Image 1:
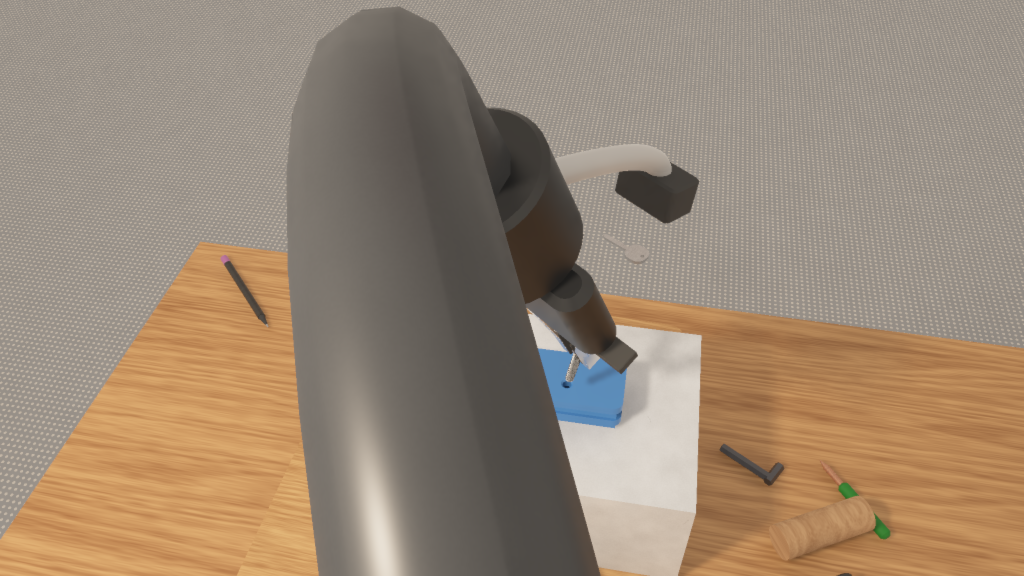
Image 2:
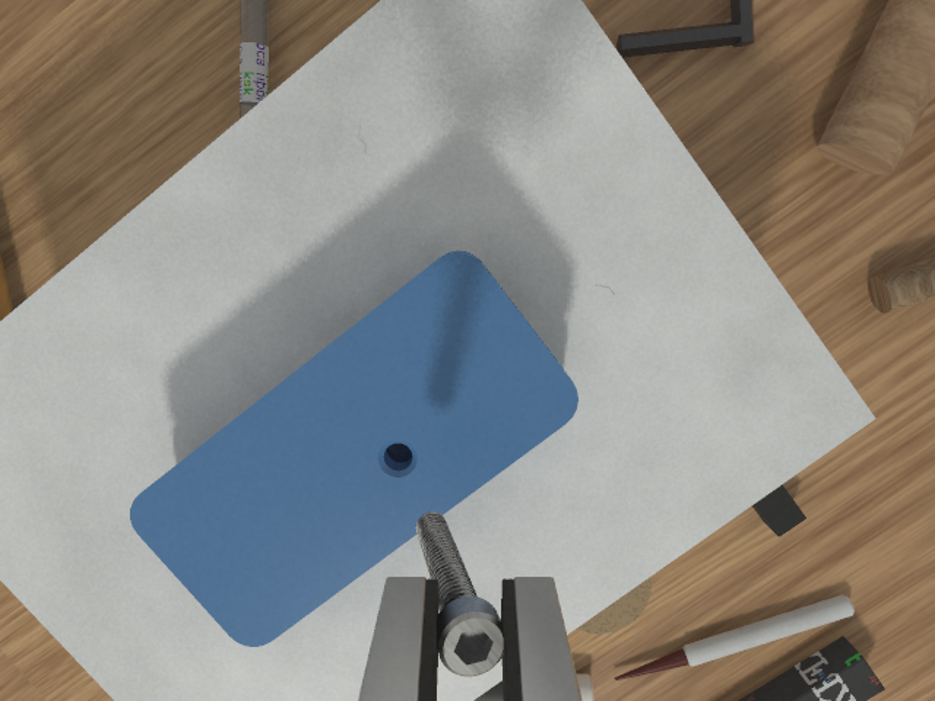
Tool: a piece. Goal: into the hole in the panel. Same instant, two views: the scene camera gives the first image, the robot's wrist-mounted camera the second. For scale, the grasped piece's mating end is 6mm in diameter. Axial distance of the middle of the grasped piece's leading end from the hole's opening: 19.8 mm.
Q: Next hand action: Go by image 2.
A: Tilt the piece's rear end 11 deg to the left and 3 deg further from the camera, pivoting on its tip. Move the piece 9.5 mm to the left and 4.7 mm nearer to the camera. Then push it straight in.
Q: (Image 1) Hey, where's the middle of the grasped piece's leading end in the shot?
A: (569,378)
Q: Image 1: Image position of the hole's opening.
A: (567,383)
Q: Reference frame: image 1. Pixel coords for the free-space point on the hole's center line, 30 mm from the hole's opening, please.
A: (568,356)
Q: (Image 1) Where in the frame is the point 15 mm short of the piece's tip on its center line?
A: (573,367)
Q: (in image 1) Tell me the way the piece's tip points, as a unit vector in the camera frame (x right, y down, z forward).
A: [-0.12, 0.58, 0.80]
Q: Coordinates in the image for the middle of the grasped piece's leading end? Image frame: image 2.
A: (431,525)
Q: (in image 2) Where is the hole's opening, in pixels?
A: (397,458)
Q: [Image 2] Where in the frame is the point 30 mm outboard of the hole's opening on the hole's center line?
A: (379,513)
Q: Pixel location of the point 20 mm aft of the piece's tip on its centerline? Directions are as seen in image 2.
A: (448,574)
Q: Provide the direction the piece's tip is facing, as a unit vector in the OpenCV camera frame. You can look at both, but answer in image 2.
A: [-0.19, -0.15, 0.97]
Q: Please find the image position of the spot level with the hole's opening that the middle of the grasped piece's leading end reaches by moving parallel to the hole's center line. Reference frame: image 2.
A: (436,488)
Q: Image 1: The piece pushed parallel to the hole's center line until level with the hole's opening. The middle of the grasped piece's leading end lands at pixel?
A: (568,396)
